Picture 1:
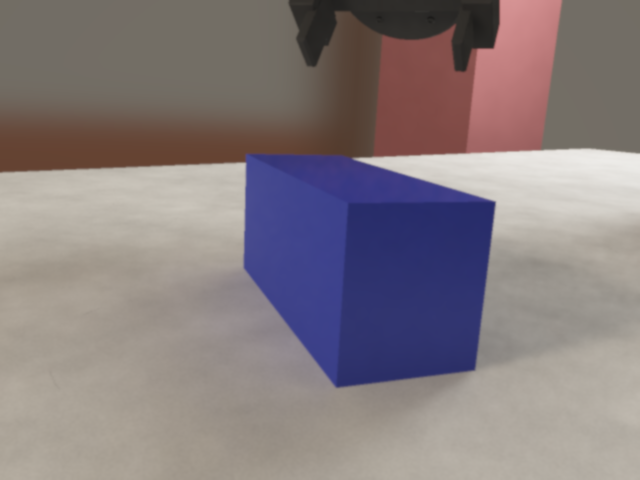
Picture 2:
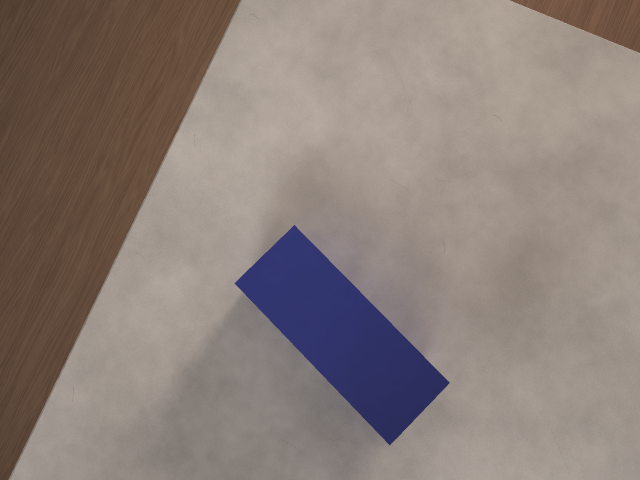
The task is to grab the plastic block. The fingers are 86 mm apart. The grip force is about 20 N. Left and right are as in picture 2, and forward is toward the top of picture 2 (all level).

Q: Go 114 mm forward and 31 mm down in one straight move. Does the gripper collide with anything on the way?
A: No.
